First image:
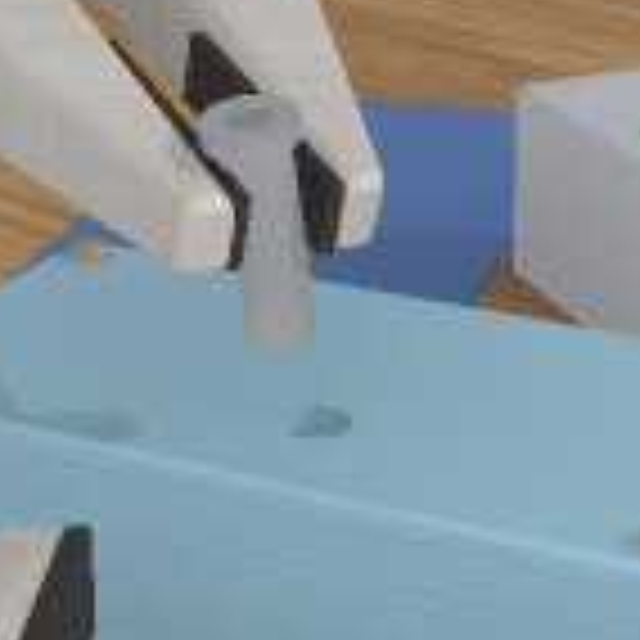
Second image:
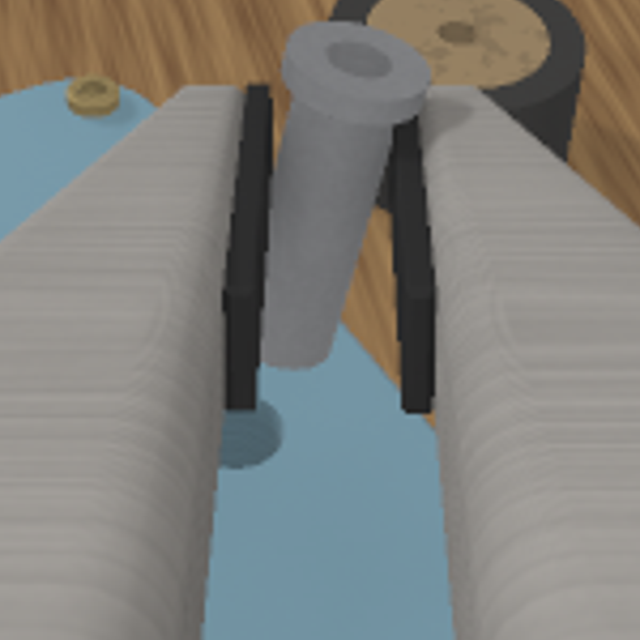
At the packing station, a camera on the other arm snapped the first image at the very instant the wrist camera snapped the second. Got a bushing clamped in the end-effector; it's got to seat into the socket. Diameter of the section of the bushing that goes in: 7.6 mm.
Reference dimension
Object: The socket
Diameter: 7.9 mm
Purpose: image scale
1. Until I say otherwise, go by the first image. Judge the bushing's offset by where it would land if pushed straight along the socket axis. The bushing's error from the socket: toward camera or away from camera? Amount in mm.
Toward camera, 0.7 mm.
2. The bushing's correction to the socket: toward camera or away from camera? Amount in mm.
Away from camera, 0.7 mm.
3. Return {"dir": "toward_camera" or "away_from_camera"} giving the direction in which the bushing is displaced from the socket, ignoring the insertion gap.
{"dir": "toward_camera"}
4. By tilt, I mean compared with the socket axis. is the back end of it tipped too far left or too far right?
left
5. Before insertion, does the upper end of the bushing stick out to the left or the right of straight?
left
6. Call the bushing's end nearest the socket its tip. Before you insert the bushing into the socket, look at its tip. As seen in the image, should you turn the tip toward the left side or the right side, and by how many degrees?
The left side, 5 degrees
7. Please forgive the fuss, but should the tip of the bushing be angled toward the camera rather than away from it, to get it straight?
Yes
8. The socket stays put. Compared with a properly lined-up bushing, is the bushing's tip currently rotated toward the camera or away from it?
The tip is rotated 10° away from the camera.
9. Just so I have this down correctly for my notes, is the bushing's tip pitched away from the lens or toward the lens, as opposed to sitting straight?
Away
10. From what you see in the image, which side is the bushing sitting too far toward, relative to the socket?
The left
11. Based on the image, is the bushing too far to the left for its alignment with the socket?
Yes
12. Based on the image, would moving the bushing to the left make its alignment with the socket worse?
Yes
